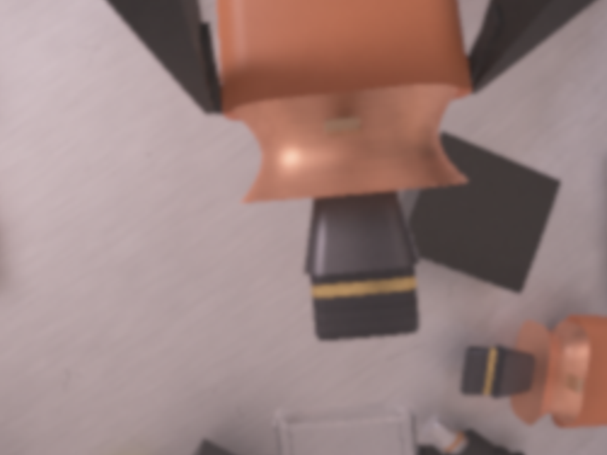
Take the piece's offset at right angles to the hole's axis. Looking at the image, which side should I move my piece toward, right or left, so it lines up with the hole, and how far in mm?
Left, 6.8 mm

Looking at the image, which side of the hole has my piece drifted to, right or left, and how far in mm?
Right, 6.8 mm

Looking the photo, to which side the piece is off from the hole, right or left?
Right
